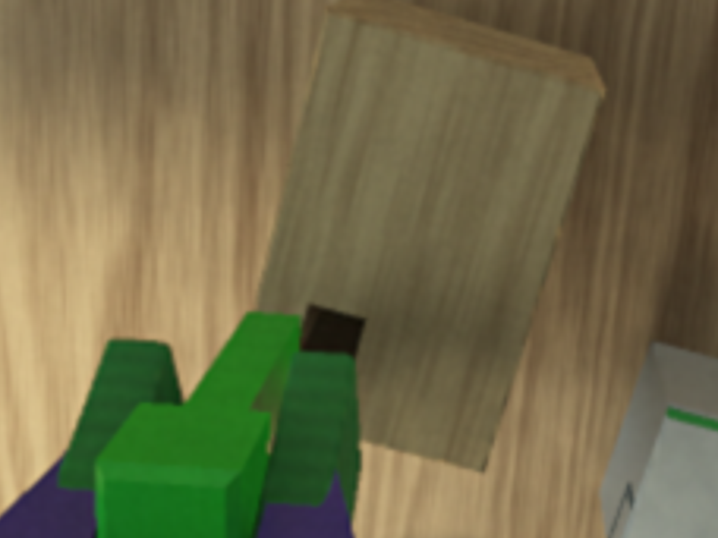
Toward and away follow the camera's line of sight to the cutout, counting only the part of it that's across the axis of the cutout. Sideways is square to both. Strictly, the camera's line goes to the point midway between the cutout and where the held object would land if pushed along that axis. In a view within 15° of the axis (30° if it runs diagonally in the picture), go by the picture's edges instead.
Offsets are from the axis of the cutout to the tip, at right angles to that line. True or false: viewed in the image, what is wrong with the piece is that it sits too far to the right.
False
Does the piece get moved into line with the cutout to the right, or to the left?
right
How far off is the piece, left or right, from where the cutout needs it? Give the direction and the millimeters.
6 mm left
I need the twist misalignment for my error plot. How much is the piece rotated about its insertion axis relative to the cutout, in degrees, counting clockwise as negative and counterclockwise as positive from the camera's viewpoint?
12°
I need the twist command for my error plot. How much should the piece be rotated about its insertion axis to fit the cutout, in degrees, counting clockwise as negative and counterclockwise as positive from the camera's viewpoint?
-12°
